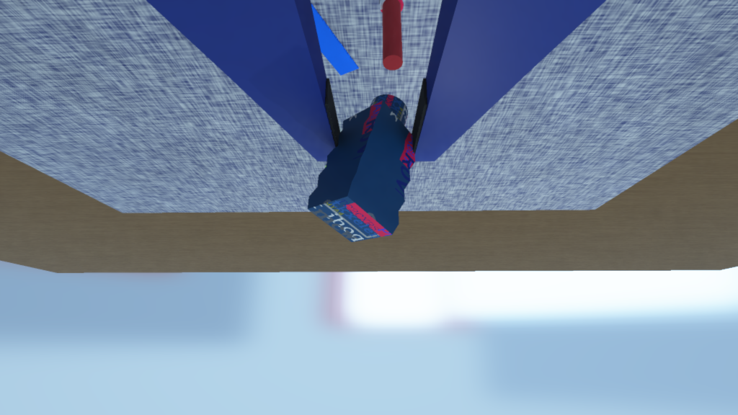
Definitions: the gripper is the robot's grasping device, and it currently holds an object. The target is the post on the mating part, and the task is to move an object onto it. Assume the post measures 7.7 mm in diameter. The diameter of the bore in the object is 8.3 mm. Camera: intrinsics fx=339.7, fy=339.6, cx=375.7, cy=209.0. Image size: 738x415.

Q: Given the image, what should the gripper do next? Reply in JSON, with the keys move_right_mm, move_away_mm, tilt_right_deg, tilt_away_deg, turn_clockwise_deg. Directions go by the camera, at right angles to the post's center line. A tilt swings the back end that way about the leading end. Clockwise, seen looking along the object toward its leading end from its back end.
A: {"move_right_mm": 1.6, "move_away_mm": 5.5, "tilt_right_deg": 14, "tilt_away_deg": 12, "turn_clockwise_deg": 0}
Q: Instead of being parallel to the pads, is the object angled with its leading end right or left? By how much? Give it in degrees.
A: right, 15 degrees
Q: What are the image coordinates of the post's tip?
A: [392, 62]
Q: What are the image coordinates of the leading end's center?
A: [389, 110]
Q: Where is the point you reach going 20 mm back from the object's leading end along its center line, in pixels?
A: [374, 152]
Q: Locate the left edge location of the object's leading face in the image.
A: [370, 107]
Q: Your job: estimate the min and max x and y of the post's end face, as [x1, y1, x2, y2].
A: [382, 55, 402, 70]
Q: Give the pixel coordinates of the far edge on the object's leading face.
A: [388, 124]
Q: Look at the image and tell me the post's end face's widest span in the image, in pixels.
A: 20 px
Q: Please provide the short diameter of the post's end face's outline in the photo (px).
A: 15 px
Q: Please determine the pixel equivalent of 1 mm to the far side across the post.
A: 2.0
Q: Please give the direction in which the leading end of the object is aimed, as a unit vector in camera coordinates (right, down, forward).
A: [0.25, -0.81, 0.53]
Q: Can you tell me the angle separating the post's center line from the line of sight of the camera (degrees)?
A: 45 degrees
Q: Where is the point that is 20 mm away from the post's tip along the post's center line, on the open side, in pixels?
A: [393, 105]
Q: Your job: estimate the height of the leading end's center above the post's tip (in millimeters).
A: 26 mm
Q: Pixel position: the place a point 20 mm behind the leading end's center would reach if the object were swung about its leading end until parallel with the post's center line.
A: [390, 161]
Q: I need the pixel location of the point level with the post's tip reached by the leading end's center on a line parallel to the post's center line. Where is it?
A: [388, 51]
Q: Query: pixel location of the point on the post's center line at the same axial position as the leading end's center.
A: [394, 119]
